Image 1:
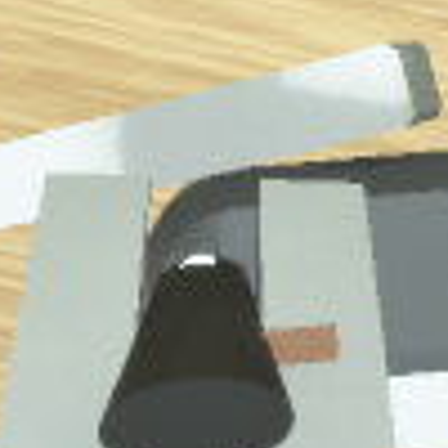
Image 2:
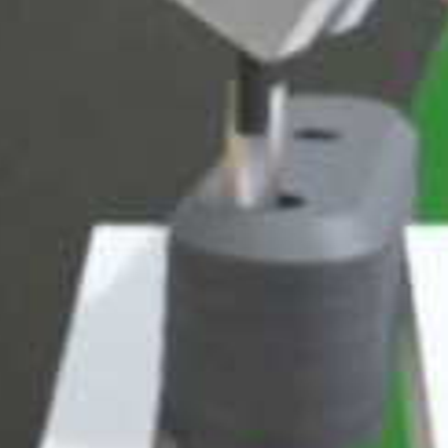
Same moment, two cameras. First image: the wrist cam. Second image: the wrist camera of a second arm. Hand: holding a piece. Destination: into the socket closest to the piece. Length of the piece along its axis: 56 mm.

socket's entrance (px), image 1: [224, 285]
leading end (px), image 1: [201, 269]
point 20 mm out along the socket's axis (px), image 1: [219, 325]
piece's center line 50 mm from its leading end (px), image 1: [197, 397]
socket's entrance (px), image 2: [275, 200]
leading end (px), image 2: [251, 202]
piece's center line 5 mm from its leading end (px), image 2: [255, 131]
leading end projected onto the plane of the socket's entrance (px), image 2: [251, 205]
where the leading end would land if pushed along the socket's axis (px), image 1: [201, 268]
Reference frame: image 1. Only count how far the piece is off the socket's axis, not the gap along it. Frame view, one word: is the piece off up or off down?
up
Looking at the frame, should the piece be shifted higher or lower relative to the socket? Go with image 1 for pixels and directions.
Lower
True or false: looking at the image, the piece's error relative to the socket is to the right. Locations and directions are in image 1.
False
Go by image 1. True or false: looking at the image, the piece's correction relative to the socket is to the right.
True
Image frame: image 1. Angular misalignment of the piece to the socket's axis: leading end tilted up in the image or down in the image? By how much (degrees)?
up, 0.1°
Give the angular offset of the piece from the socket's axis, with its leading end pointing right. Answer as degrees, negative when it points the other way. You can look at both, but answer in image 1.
-1.4
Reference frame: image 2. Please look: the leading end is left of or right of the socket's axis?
left
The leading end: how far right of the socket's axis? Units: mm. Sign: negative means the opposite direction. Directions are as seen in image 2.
-2
